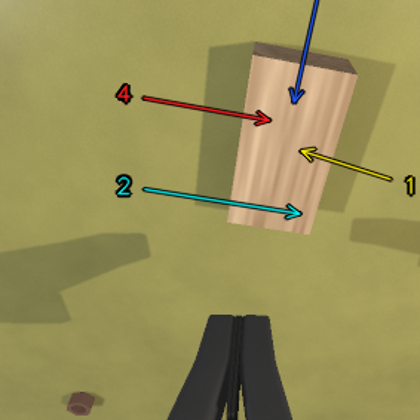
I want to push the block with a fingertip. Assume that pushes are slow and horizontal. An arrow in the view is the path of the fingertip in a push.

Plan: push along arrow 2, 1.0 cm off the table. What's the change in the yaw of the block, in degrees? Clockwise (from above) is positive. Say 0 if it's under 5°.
-51
